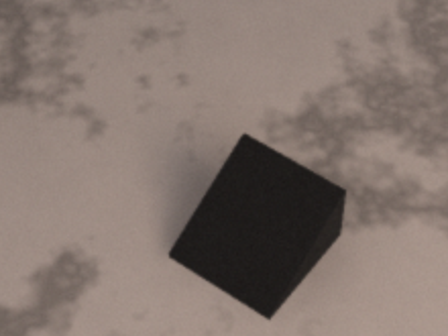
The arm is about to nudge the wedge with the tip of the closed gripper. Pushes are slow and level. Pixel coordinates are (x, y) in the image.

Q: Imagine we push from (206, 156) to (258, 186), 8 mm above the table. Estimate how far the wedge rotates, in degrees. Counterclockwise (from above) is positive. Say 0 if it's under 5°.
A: -9
